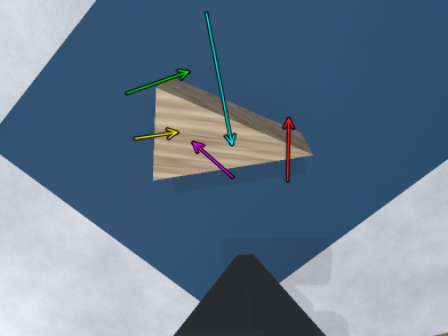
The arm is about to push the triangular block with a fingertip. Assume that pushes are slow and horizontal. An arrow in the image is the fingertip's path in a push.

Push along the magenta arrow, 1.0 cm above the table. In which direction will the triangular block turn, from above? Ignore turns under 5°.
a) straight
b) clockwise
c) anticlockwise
b
